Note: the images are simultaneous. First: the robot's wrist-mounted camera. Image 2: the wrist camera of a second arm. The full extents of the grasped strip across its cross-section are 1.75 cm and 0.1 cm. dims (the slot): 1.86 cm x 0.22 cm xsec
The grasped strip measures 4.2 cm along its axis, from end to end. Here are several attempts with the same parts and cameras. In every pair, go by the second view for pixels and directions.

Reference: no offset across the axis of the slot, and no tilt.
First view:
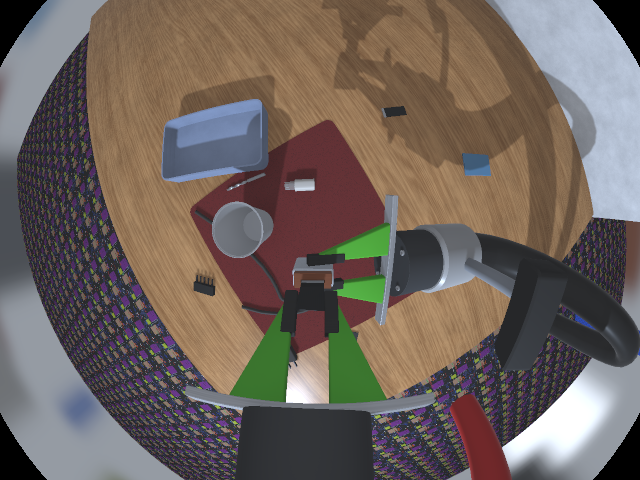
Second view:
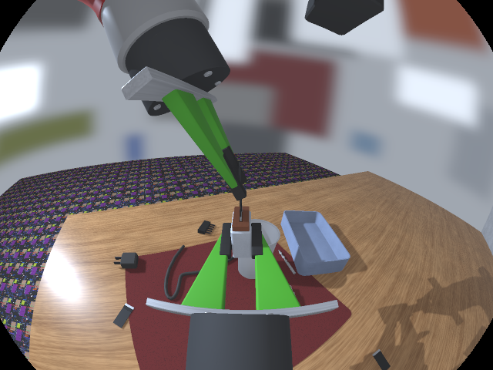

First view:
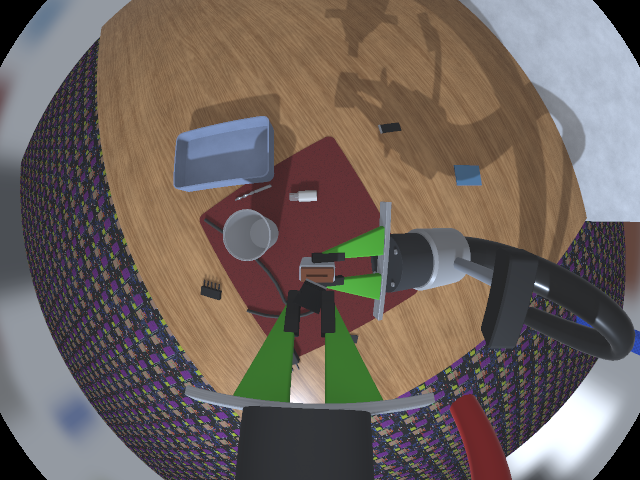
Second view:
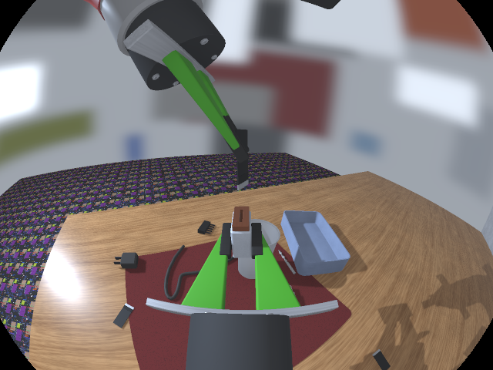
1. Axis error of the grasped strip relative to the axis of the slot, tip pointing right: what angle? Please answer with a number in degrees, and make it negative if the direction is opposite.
-1

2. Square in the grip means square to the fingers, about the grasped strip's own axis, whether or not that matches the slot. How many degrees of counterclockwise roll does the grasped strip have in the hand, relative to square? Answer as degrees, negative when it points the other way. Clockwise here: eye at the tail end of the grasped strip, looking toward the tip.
-23

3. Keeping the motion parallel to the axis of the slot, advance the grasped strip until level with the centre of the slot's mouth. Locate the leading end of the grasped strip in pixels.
[244, 215]

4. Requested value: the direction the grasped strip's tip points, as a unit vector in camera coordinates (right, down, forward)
[0.01, 0.96, 0.28]

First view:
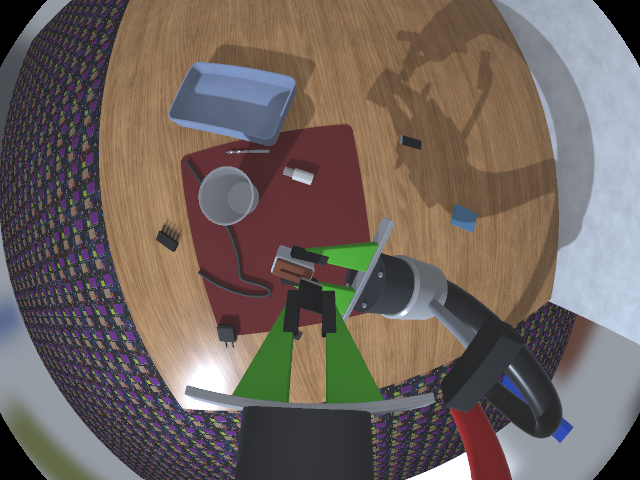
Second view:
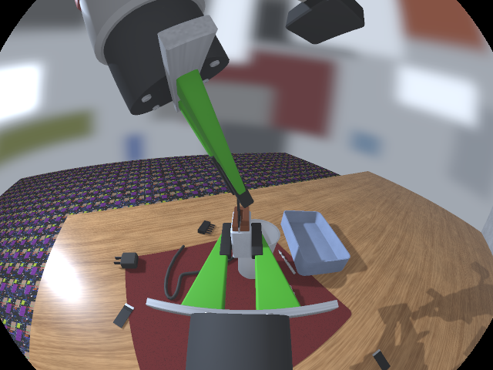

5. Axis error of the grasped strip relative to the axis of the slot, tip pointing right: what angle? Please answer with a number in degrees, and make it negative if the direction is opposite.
0

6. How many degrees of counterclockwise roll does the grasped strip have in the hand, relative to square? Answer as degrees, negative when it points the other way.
-21

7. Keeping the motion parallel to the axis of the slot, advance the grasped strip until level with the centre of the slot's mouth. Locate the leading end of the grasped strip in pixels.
[239, 227]

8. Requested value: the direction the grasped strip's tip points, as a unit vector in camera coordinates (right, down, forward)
[0.03, 0.95, 0.32]

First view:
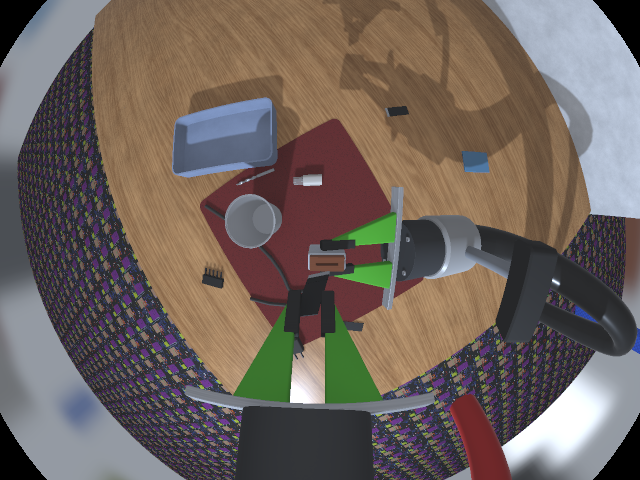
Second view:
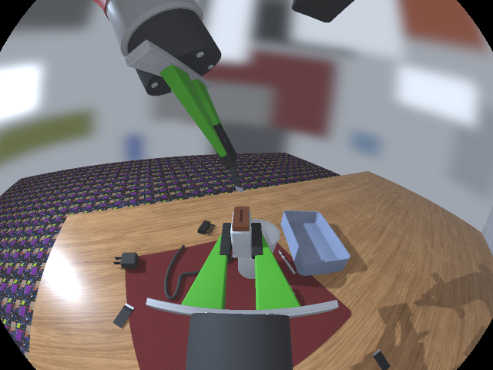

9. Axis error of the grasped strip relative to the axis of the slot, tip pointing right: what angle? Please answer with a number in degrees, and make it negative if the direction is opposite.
16

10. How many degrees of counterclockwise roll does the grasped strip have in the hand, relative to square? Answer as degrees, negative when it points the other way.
24

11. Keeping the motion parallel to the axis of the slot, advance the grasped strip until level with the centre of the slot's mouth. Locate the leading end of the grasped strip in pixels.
[240, 211]

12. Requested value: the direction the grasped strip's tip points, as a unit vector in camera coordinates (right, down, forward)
[0.31, 0.93, 0.18]

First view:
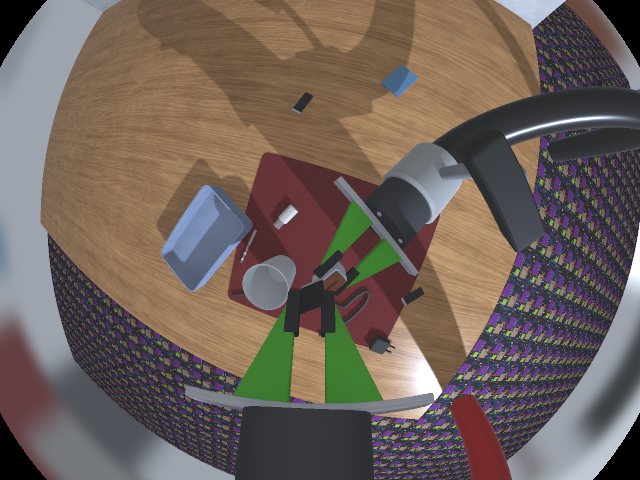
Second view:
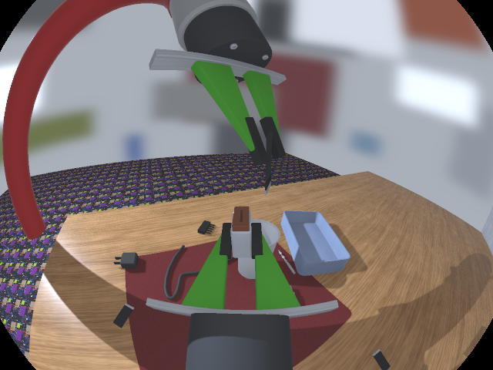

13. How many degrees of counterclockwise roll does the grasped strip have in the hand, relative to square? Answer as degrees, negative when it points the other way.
24

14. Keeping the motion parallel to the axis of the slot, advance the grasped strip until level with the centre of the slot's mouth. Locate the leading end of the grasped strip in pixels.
[266, 214]

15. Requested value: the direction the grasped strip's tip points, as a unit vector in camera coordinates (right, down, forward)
[0.02, 0.89, 0.45]

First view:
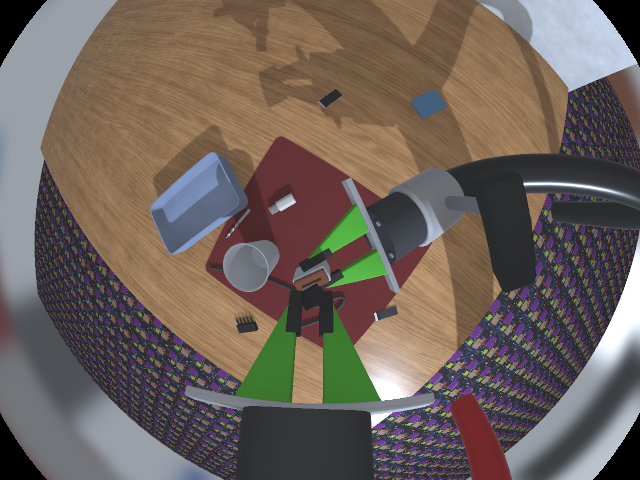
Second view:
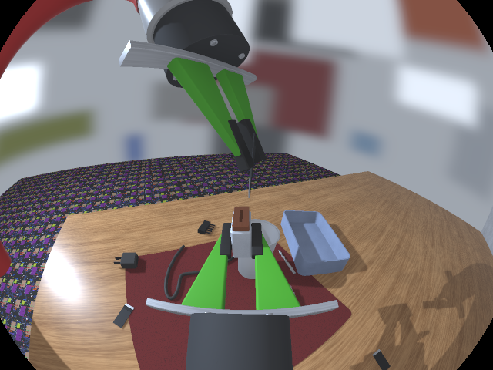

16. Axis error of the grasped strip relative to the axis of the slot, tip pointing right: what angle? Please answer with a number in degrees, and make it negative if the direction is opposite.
-5

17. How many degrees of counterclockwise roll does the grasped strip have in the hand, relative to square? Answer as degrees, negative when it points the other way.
29

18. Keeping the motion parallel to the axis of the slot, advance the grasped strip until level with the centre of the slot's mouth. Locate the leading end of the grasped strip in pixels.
[249, 215]

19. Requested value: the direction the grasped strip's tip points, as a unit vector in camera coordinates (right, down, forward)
[-0.07, 0.74, 0.67]
